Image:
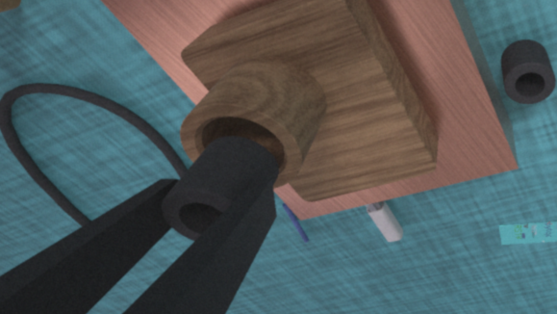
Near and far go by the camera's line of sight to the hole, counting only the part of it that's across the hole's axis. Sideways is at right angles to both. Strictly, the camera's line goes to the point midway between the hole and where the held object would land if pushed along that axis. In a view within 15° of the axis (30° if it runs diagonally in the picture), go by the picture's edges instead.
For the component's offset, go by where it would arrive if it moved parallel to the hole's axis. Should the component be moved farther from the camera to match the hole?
No

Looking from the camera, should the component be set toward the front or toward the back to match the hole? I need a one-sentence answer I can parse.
It should be set toward the front.

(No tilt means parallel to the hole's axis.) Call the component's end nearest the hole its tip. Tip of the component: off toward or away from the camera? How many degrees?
Away, 2°

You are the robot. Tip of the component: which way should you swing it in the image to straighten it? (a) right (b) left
b

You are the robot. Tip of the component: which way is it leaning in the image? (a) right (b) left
a

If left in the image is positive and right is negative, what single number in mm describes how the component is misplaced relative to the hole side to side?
-3.1 mm
